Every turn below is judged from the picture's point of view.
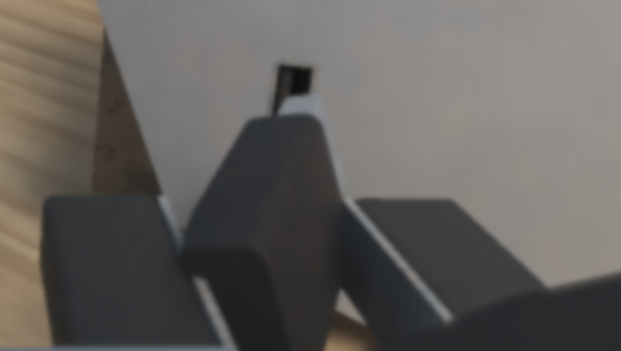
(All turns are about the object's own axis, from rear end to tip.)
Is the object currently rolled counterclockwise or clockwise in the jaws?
counterclockwise
